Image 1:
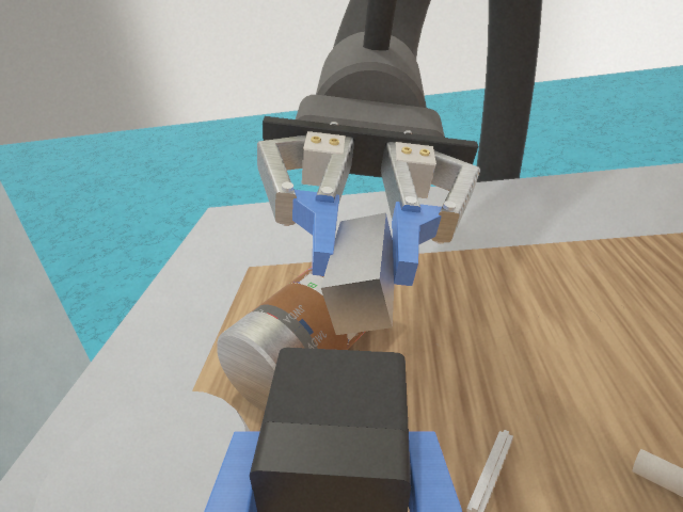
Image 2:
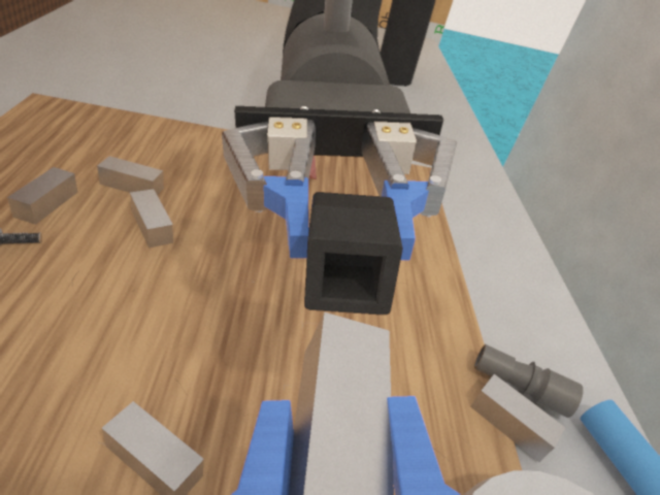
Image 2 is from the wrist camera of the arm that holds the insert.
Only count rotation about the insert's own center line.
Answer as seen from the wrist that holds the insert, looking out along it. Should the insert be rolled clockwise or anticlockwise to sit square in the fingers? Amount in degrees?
Anticlockwise, 21°
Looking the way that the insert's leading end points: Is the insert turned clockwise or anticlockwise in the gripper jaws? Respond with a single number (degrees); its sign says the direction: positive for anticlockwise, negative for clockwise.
-21
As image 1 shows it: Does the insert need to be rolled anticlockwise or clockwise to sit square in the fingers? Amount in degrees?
Clockwise, 21°
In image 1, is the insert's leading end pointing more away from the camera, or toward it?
Toward
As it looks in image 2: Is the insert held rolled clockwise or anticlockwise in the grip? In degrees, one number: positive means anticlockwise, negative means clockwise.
-21
